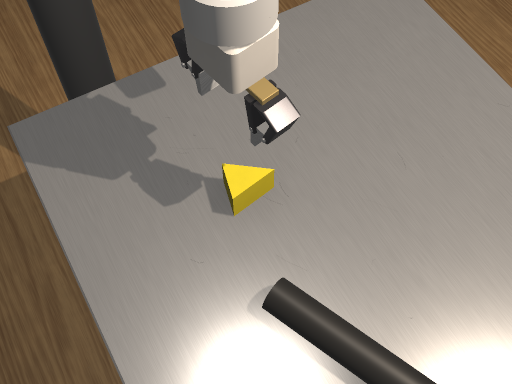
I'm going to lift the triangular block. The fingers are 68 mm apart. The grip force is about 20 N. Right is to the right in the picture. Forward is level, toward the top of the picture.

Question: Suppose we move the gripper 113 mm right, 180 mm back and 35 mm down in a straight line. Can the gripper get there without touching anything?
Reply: Yes
